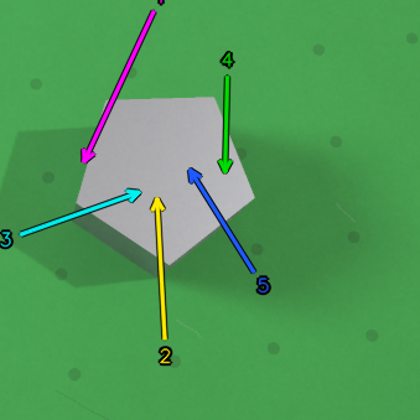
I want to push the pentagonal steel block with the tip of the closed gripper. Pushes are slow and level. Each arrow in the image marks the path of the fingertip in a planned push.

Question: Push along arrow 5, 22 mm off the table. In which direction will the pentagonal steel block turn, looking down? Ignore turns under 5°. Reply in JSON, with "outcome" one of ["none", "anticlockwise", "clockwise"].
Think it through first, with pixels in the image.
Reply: The push goes from [253, 271] to [190, 170].
In the image, it goes mostly up.
The center of mass is at [157, 182].
The push's line passes right of the center of mass.
Pushing up, right of the center of mass, turns it counterclockwise.
Answer: {"outcome": "anticlockwise"}
